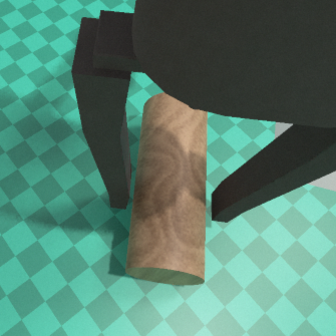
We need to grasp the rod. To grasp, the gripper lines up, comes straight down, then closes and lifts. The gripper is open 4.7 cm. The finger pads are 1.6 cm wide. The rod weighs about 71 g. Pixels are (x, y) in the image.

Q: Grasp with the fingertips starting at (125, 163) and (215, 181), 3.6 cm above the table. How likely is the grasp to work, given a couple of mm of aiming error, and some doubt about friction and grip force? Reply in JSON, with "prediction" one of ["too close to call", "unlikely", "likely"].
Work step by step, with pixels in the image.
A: Way in: clear.
The fingers overlap it by 0.2 cm from their tips.
They meet a corner or a slope.
That's too steep for friction to hold.
Answer: {"prediction": "unlikely"}
